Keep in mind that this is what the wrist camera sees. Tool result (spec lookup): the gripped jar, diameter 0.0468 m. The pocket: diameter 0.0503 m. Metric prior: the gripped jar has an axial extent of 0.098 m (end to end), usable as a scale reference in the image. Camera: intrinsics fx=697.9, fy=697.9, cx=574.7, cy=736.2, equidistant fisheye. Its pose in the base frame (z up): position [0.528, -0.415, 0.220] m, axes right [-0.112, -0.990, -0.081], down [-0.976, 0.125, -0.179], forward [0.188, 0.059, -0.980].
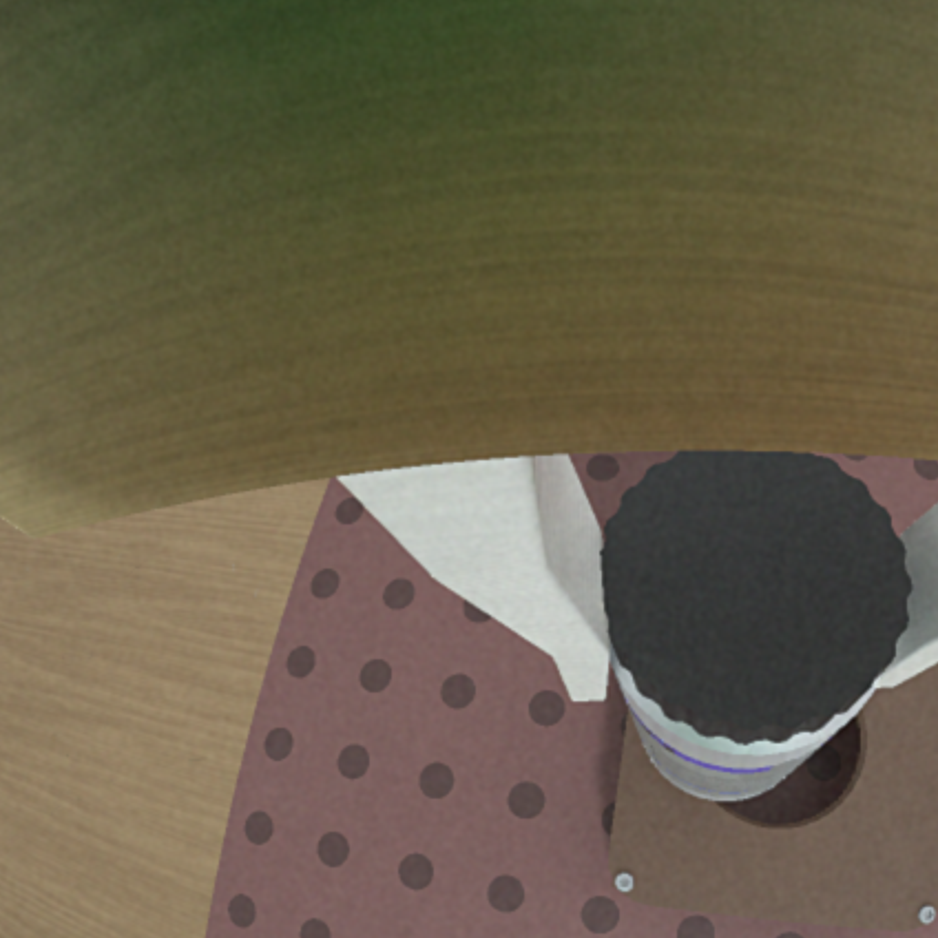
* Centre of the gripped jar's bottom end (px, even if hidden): (724, 715)
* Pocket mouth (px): (779, 734)
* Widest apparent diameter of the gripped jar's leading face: 155 px
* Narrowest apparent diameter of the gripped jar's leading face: 152 px
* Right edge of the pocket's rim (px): (862, 733)
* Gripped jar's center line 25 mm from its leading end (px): (729, 694)
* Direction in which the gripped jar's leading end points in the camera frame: [0.16, 0.17, 0.97]
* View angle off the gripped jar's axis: 12°
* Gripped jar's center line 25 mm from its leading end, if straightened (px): (737, 693)
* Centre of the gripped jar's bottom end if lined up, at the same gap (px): (783, 730)
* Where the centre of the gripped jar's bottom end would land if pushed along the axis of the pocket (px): (721, 720)
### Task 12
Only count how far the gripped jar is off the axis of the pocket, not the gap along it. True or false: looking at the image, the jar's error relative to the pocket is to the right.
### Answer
False
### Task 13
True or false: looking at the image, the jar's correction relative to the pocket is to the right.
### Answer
True
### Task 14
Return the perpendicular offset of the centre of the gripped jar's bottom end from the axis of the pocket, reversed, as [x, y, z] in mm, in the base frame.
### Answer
[-6.1, -15.9, 0.0]
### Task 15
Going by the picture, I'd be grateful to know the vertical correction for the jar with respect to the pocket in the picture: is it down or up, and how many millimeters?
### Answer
Down, 4.2 mm
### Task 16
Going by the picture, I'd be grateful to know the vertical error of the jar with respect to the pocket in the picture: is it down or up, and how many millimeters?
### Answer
Up, 4.2 mm
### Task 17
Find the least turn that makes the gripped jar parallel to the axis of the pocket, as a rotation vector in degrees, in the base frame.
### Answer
[5, 0, 0]
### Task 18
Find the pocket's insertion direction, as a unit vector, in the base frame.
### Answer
[0.00, 0.00, -1.00]
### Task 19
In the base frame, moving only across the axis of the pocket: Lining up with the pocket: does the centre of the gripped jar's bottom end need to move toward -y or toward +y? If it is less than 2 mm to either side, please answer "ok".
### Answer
-y
